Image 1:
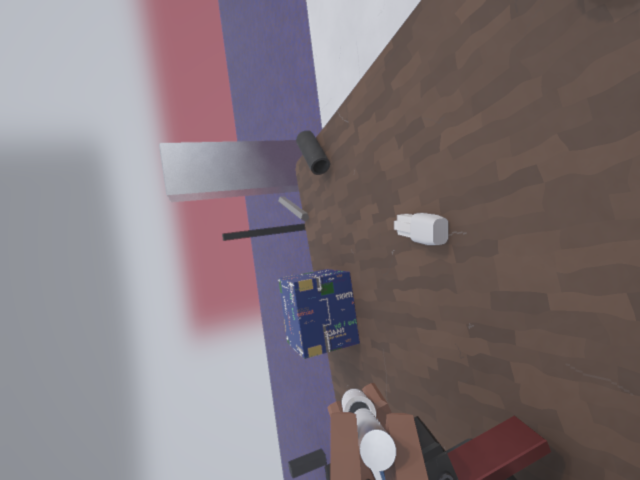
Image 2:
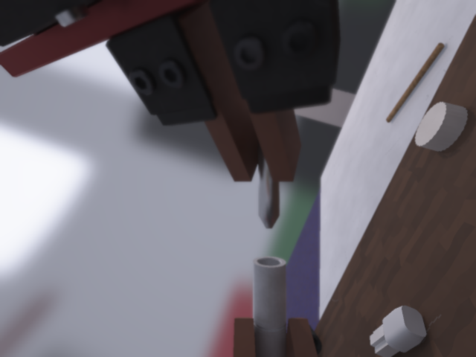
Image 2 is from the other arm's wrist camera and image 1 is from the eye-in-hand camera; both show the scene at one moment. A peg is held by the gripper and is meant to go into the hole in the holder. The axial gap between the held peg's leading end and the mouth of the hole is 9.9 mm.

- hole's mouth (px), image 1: [359, 413]
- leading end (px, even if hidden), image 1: [362, 419]
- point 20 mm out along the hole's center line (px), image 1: [366, 425]
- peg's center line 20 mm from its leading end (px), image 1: [370, 434]
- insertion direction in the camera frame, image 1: [0.04, 0.35, 0.94]
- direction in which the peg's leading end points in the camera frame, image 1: [0.04, 0.35, 0.94]
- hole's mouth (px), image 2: [269, 261]
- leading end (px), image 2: [269, 228]
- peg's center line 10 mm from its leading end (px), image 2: [268, 194]
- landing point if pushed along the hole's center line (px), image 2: [269, 261]
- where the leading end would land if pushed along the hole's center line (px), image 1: [360, 413]
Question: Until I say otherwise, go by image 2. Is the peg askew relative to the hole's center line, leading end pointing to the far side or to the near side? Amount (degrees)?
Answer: 0 degrees
